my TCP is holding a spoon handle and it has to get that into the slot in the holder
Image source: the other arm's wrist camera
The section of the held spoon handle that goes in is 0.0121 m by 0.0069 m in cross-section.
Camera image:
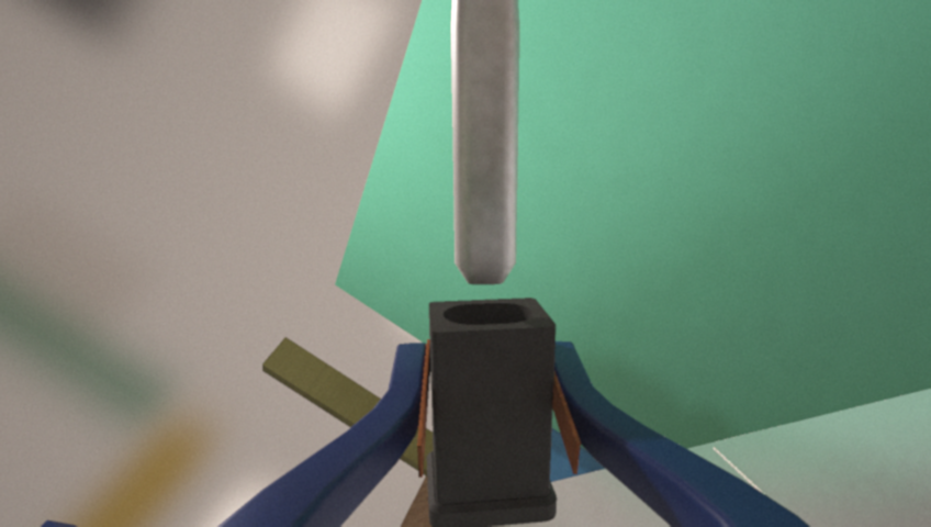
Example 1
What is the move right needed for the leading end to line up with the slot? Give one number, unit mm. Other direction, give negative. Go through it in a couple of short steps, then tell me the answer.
Leading end at [485, 282], slot at [488, 313]
Gap along the axis ≈ 5.7 mm
Pushed straight in, it lands at [485, 309]
Its miss has a component of 2.6 px left
Scale that way ≈ 5.01 px/mm
Offset = 2.6 / 5.01 = 0.5 mm
Answer: +0.5
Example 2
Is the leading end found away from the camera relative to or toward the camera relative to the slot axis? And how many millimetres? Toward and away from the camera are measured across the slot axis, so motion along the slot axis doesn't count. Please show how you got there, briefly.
Leading end at [485, 282], slot at [488, 313]
Gap along the axis ≈ 5.7 mm
Pushed straight in, it lands at [485, 309]
Its miss has a component of 3.8 px away from the camera
Scale that way ≈ 1.64 px/mm
Offset = 3.8 / 1.64 = 2.3 mm
Answer: away, 2.3 mm
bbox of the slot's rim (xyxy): [443, 302, 532, 325]
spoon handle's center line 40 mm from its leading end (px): [485, 65]
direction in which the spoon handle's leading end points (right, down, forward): [0.01, 0.97, 0.25]
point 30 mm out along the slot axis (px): [488, 156]
